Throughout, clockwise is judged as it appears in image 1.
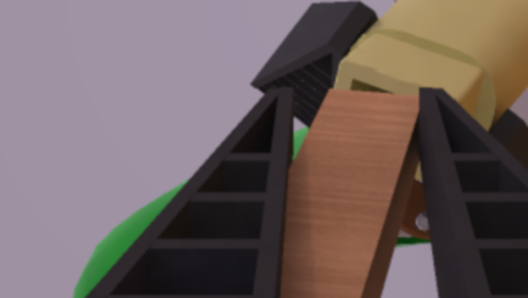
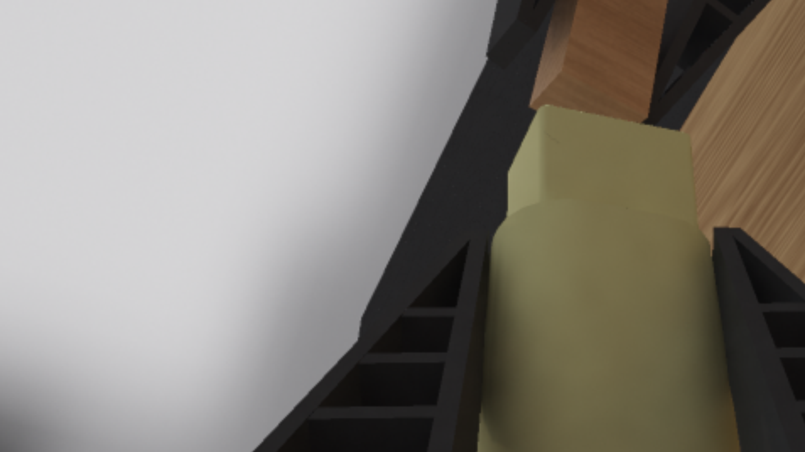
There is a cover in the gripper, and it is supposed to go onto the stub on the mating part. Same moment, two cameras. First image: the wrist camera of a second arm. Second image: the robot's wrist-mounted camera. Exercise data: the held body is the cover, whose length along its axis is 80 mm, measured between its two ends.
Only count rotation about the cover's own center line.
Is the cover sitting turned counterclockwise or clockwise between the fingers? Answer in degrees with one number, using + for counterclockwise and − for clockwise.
+18
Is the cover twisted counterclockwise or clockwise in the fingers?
Counterclockwise
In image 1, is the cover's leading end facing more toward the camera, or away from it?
Toward
